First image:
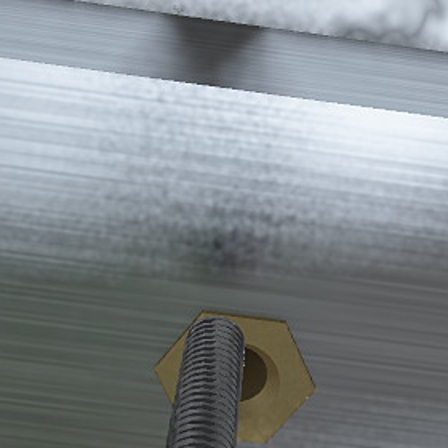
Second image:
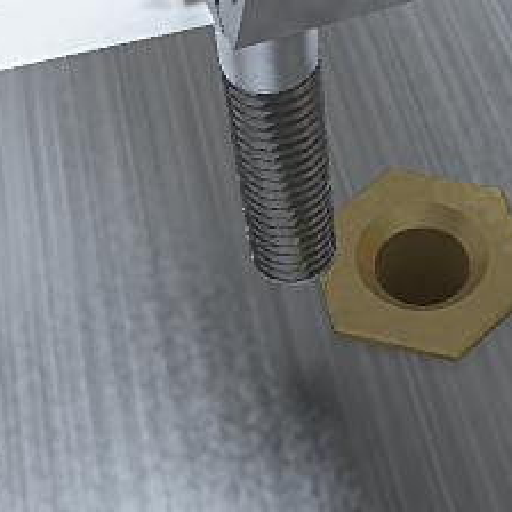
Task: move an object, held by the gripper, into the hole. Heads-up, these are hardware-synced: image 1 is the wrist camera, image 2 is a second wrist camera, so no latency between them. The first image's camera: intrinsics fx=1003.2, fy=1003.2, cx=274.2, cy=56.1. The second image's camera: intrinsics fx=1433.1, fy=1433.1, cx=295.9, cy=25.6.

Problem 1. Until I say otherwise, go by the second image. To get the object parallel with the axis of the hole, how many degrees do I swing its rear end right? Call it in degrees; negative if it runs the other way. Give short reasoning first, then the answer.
Tip at x=294, y=252
20 mm back along its center line: x=275, y=106
If it were straight, that would be at x=272, y=104
The difference has a component of 3.1 px right
At about 12.37 px/mm, that's 3.1 / 12.37 = 0.3 mm
Its rear end leans asin(0.3 / 20) = 1° that way, so its tip points left
=> -1
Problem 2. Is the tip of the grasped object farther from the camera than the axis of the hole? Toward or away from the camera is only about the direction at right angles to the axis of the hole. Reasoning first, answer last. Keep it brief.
The second image: tip at x=294, y=252, hole at x=421, y=254
The first image: tip at x=215, y=340, hole at x=234, y=381
Let g be the gap along the axis, d the offset away from the second image's camera, and s the offset to the right in the second image
s ≈ -12.0 mm
In the second image it looks 0.5 mm out along the axis: 0.59 g + 0.8 d + 0.06 s = 0.5
In the first image it looks -2.9 mm across the axis (right is positive): 0.97 d - 0.24 s = -2.9
Solving: g = 10.1 mm, d = -6.0 mm
=> no
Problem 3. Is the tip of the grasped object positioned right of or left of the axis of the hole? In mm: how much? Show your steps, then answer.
Tip at x=294, y=252, hole at x=421, y=254
Gap along the axis ≈ 10.1 mm
Pushed straight in, it lands at x=303, y=316
Its miss has a component of 123.4 px left
Scale that way ≈ 10.33 px/mm
Offset = 123.4 / 10.33 = 11.9 mm
=> left, 11.9 mm
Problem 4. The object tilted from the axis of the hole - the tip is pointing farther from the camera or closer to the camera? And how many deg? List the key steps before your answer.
If it were straight, the object would be seen about 37° from end-on
It's seen about 36° from end-on
Its rear end leans 37 - 36 = 1° closer to the camera, so its tip points farther from the camera
=> farther, 1°
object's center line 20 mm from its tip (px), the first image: x=201, y=441
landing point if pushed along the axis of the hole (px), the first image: x=220, y=300
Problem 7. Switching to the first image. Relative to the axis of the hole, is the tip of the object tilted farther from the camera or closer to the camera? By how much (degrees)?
closer, 1°
